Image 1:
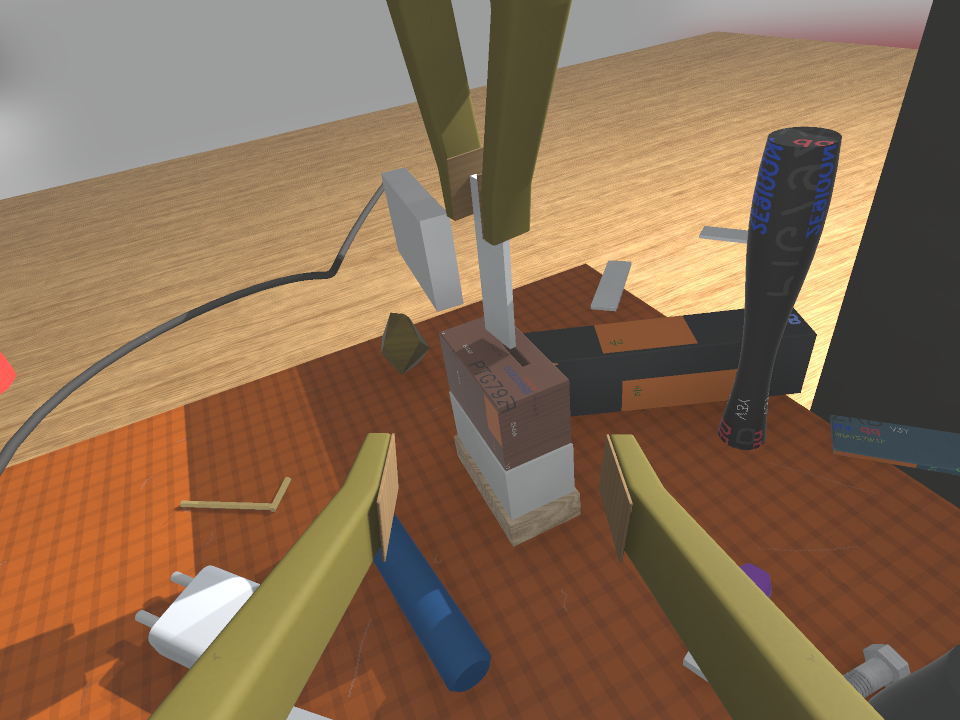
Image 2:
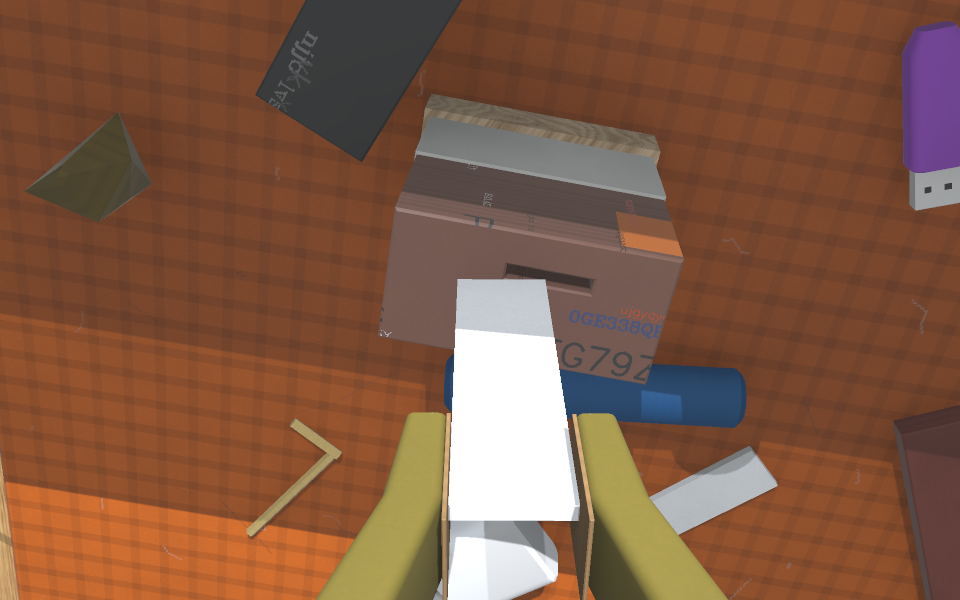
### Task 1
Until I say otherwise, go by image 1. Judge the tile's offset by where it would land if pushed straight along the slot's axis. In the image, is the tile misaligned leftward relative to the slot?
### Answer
Yes

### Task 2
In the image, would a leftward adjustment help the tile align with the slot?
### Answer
No

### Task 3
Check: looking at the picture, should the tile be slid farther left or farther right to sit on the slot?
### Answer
Farther right

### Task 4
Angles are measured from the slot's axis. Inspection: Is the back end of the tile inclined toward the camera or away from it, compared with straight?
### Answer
The back end is inclined 4° toward the camera.

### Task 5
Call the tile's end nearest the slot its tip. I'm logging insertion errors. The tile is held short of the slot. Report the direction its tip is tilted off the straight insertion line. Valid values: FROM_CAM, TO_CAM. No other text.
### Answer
FROM_CAM

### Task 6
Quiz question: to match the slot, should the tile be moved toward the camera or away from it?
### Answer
Toward it

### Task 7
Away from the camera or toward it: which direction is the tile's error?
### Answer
Away from the camera.

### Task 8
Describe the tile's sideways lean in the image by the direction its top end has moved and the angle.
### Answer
Right, 2°

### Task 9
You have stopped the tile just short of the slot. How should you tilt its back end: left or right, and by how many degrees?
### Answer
Left, 2°

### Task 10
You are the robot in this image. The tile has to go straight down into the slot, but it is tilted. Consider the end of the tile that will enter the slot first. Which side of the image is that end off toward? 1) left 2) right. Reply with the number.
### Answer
1

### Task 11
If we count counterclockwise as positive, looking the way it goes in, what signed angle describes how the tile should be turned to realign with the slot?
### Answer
-9°

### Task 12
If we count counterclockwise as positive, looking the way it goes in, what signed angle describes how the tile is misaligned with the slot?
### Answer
9°

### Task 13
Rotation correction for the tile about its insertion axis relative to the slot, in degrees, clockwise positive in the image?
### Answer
+9
